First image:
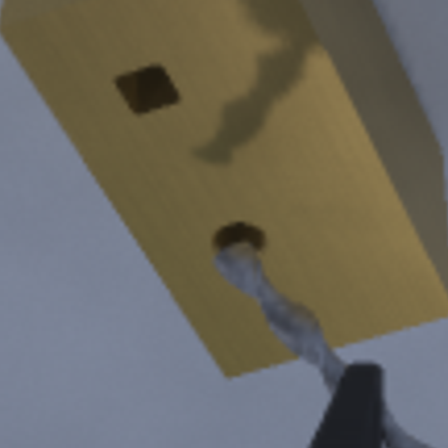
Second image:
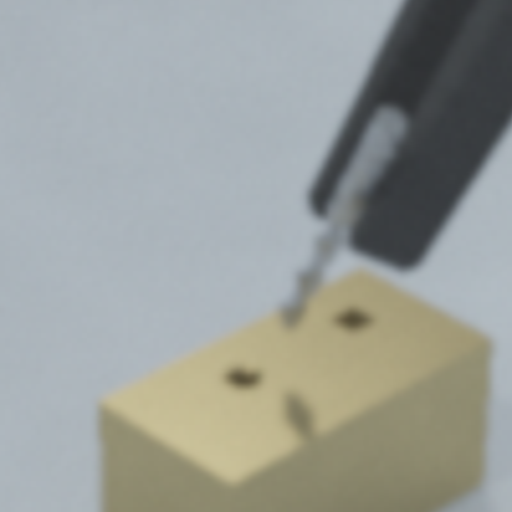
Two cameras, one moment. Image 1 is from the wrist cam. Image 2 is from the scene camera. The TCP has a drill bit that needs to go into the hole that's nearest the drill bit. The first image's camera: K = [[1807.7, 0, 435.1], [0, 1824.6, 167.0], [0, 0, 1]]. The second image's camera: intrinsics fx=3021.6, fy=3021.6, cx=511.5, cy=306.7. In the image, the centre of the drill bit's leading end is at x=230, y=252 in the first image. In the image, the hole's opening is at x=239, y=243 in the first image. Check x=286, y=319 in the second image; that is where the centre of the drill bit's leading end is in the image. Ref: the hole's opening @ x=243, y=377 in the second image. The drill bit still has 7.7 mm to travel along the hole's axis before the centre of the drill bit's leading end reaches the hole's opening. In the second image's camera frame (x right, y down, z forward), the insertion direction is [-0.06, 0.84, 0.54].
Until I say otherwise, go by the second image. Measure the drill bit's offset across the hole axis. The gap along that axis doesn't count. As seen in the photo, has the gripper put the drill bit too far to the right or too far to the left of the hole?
It has put it too far to the right.
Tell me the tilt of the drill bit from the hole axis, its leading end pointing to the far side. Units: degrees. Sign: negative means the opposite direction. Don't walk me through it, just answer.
31
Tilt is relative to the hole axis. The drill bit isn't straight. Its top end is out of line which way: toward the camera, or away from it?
toward
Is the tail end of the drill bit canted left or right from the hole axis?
right
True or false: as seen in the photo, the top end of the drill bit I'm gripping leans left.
False
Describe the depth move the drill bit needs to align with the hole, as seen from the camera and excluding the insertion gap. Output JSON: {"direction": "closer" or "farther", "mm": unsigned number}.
{"direction": "closer", "mm": 3.0}
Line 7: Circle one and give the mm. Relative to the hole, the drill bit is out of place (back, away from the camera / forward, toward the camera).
Back, away from the camera, 3.0 mm
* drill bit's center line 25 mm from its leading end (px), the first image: x=382, y=423
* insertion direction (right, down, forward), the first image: [-0.06, -0.67, 0.74]
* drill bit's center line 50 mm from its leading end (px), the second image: x=379, y=145
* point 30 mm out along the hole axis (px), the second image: x=246, y=189
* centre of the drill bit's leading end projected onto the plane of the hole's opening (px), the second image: x=285, y=365
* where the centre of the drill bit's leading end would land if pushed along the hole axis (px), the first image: x=232, y=195
